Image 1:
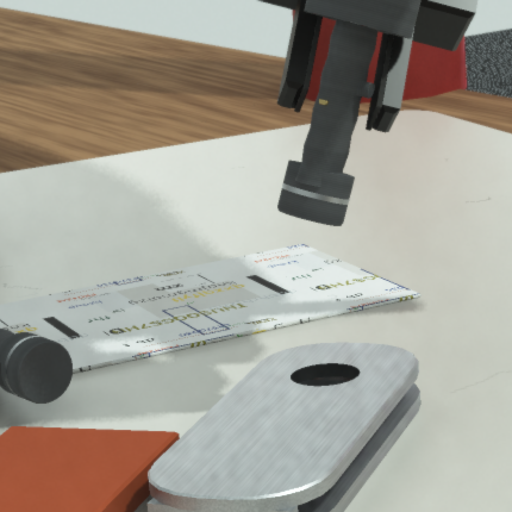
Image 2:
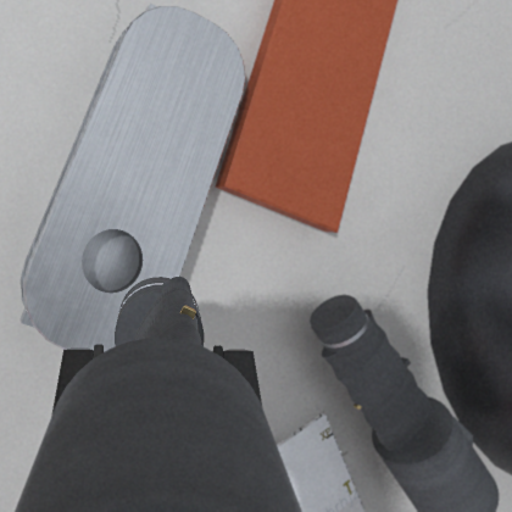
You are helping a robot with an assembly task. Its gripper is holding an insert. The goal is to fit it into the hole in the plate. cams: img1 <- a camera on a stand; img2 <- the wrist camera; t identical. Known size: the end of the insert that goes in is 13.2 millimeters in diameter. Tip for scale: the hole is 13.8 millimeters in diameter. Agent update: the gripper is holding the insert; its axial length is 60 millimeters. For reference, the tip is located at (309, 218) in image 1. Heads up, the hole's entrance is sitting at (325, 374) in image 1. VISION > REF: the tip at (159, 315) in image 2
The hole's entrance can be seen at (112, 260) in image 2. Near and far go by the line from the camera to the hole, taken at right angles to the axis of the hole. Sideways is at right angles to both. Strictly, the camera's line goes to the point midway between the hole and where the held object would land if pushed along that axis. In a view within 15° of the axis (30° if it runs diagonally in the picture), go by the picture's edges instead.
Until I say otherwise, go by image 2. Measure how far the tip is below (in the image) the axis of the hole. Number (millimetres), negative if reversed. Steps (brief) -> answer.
Tip at (159, 315), hole at (112, 260)
Gap along the axis ≈ 30.1 mm
Pushed straight in, it lands at (114, 289)
Its miss has a component of 24.6 px down in the image
Scale that way ≈ 4.72 px/mm
Offset = 24.6 / 4.72 = 5.2 mm
Answer: 5.2

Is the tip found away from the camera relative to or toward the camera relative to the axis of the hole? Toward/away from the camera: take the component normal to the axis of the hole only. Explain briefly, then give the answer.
Image 2: tip at (159, 315), hole at (112, 260)
Image 1: tip at (309, 218), hole at (325, 374)
Let g be the gap along the axis, d the offset away from image 2's camera, and s the offset downward in image 2
s ≈ 5.2 mm
In image 2 it looks 10.4 mm out along the axis: 0.26 g + 0.96 d - 0.08 s = 10.4
In image 1 it looks 30.5 mm out along the axis: 0.95 g + 0.13 d + 0.29 s = 30.5
Solving: g = 30.1 mm, d = 3.1 mm
Answer: away

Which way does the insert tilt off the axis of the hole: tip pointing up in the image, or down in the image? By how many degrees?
up, 15 deg

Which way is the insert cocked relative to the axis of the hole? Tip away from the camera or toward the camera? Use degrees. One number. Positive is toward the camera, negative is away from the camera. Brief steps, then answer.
Tip at (159, 315)
30 mm back along its center line: (159, 407)
If it were straight, that would be at (246, 367)
The difference has a component of 56.5 px toward the camera
At about 8.22 px/mm, that's 56.5 / 8.22 = 6.9 mm
Its back end leans asin(6.9 / 30) = 13° that way, so its tip points away from the camera
Answer: -13
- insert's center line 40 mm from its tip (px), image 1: (360, 12)
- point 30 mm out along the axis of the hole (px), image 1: (313, 225)
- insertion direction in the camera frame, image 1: [0.07, 0.94, 0.34]
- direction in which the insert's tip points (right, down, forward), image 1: [-0.24, 0.95, 0.19]
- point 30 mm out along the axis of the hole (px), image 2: (156, 278)
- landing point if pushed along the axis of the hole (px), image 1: (321, 365)

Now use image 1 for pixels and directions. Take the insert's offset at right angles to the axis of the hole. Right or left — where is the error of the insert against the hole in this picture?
Left
